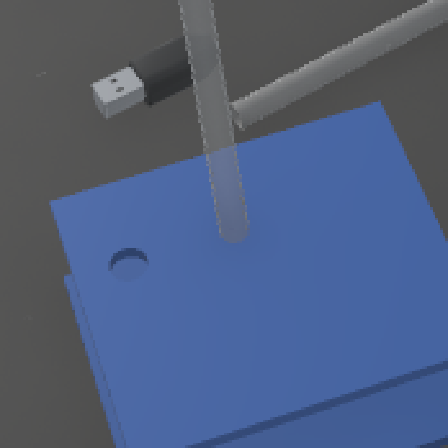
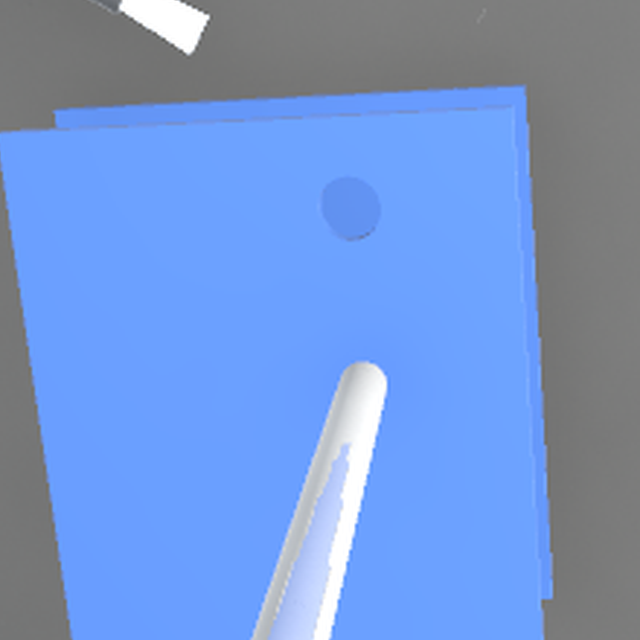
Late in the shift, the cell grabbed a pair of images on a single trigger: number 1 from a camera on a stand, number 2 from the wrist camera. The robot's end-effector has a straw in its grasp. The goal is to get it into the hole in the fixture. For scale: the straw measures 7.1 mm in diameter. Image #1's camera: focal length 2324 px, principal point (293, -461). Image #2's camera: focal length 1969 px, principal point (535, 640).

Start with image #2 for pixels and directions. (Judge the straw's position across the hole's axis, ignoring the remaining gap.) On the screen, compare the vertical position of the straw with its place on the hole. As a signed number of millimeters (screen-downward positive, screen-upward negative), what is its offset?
+26 mm
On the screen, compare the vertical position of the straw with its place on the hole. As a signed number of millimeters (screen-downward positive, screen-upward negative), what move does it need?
-26 mm
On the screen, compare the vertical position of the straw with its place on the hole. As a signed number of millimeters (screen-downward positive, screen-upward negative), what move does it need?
-26 mm
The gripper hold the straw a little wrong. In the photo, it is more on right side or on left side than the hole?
Right side
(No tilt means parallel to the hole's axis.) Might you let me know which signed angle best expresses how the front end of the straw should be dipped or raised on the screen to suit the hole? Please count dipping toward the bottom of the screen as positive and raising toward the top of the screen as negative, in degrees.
-2°
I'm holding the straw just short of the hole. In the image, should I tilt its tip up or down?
Up
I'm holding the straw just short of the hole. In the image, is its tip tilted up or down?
Down
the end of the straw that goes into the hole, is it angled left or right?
left
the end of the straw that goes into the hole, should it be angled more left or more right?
right
